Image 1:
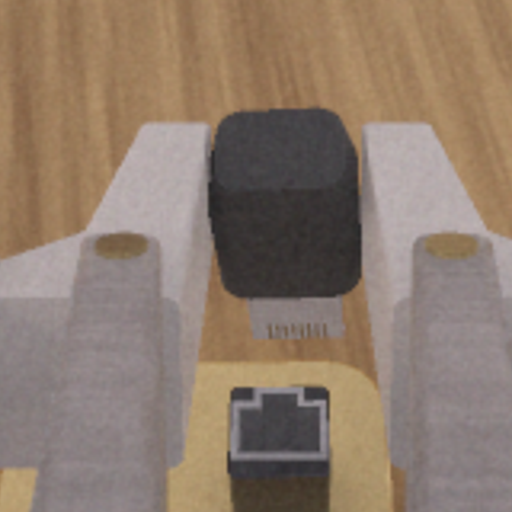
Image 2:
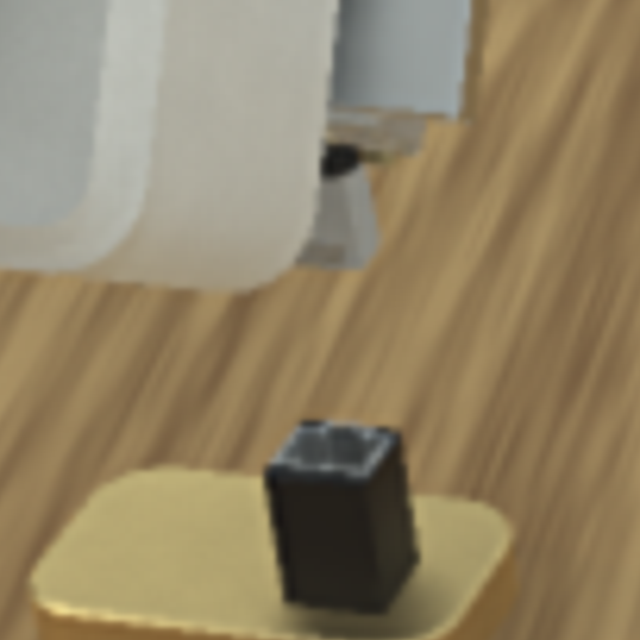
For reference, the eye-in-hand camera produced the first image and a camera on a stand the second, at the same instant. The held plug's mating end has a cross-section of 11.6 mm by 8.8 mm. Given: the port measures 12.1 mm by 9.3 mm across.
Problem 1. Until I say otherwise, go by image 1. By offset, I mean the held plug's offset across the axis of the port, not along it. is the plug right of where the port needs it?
yes
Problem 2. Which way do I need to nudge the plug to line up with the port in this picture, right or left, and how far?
Left, 3.1 mm
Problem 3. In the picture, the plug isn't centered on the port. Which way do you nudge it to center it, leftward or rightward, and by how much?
Leftward, 3.1 mm
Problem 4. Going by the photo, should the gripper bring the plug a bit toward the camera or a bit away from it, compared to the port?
A bit toward the camera, 2.2 mm.
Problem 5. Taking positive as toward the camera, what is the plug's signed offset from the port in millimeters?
-2.2 mm
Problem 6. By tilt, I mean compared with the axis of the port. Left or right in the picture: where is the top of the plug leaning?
Left
